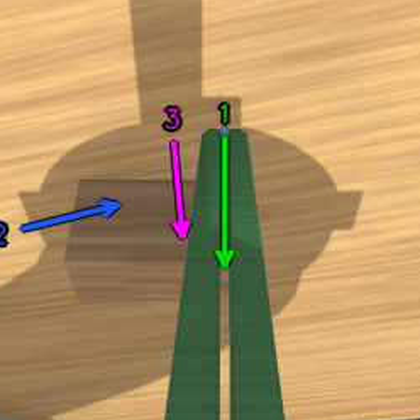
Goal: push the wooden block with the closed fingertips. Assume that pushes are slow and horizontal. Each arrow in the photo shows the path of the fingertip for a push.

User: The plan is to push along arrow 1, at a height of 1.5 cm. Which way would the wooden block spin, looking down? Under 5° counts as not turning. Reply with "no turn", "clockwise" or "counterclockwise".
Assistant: clockwise
